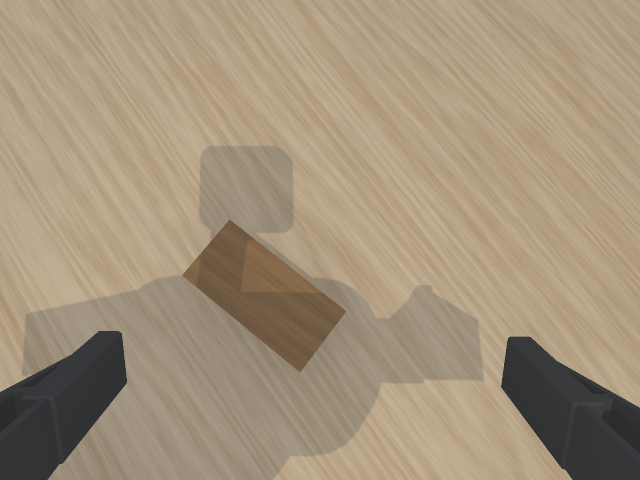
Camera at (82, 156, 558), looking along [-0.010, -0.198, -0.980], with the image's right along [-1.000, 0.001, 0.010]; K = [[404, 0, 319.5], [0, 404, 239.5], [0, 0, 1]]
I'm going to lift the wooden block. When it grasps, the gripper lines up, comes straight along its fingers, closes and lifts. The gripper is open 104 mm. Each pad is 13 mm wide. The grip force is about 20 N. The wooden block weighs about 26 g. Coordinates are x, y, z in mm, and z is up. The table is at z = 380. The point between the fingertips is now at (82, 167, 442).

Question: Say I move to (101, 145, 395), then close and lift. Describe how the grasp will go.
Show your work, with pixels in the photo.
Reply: Open fingertips: (138, 289) and (398, 293)
Their height above the table: 15 mm
Way in: clear.
The fingers overlap it by 18 mm from their tips.
Width at the pads: 60 mm
Once gripped, the pads press on it head-on.
Weight: about 26 g
Center of mass: (268, 295)
The pads can hold that.
Answer: It's held firmly, and lifts cleanly.
